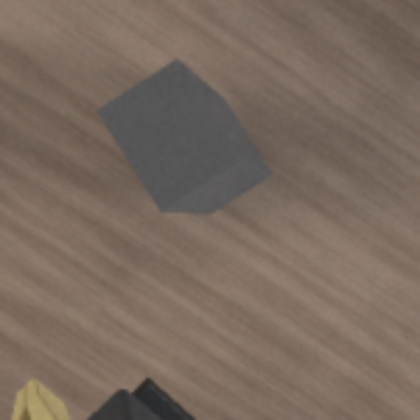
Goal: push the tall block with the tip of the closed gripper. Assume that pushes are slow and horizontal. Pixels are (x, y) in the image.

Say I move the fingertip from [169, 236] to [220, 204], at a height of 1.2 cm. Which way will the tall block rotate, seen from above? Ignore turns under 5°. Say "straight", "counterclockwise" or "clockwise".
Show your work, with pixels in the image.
In the image, it goes mostly right.
The center of mass is at [196, 147]. Projected to the push's height, it's at [213, 154].
The push's line passes below the center of mass.
Pushing right, below the center of mass, turns it counterclockwise.
Answer: counterclockwise
